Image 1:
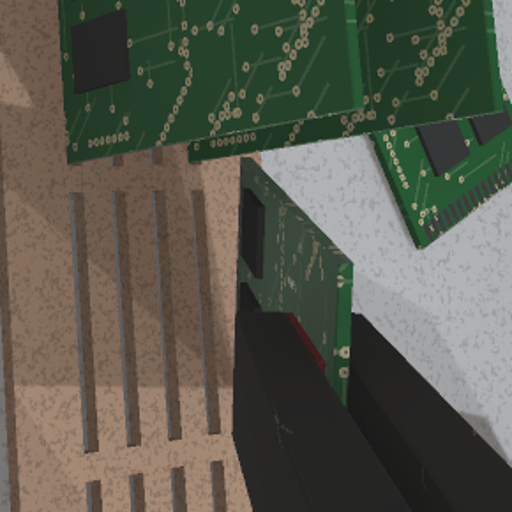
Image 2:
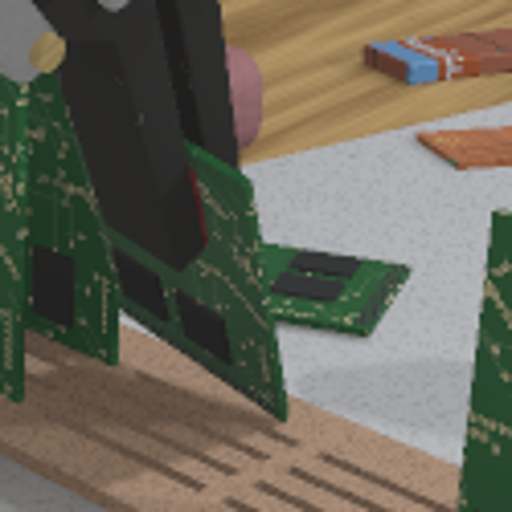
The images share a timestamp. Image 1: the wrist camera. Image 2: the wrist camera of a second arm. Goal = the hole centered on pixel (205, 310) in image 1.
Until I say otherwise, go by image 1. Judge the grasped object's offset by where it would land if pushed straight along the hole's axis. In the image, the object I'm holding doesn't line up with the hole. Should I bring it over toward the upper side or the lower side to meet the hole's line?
lower
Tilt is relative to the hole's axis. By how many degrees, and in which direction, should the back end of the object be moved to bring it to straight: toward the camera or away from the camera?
30.8°, away from the camera
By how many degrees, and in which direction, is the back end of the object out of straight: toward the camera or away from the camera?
30.8°, toward the camera
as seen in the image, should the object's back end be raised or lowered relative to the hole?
it should be raised.
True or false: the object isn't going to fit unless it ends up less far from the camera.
True
